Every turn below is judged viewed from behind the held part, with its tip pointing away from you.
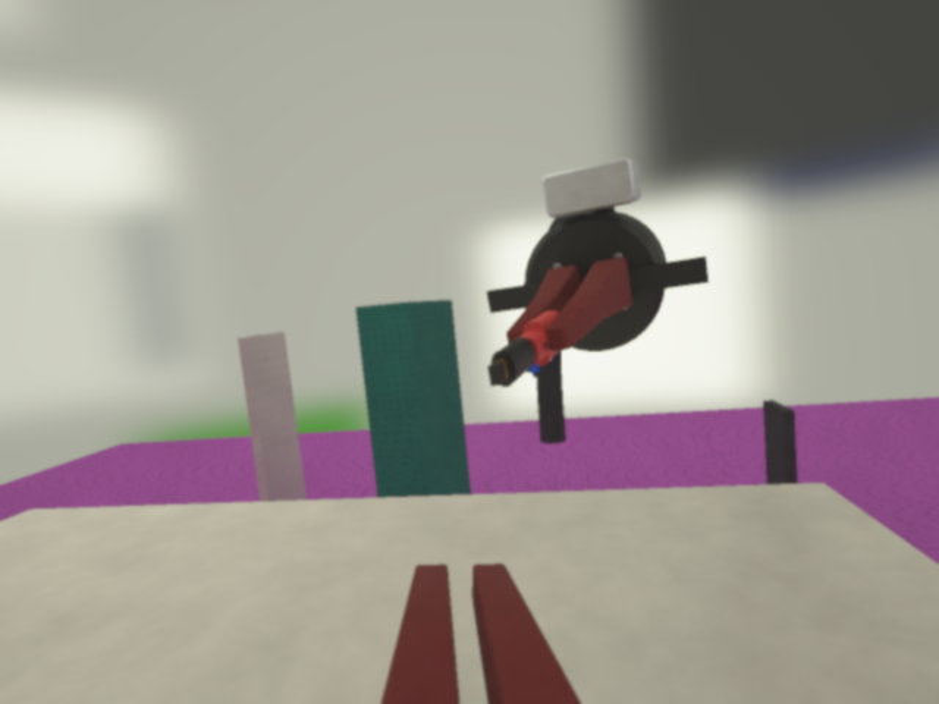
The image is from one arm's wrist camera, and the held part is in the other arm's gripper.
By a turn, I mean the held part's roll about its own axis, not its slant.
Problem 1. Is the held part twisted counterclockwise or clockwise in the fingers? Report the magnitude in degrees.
0 degrees
